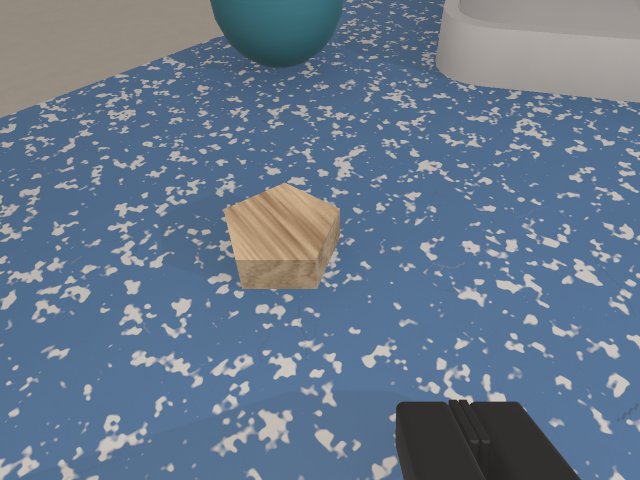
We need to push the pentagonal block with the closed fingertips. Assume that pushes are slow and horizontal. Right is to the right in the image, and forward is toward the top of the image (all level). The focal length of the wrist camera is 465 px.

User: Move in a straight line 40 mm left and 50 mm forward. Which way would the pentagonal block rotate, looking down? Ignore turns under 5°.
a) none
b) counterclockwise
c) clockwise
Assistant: a

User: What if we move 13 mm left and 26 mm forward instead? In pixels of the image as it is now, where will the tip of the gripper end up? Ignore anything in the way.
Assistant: (384, 325)

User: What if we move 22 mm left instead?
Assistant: (355, 424)

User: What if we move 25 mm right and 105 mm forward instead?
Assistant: (466, 146)

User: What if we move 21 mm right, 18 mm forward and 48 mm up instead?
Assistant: (608, 201)

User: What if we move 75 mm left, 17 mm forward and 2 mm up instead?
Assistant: (135, 354)
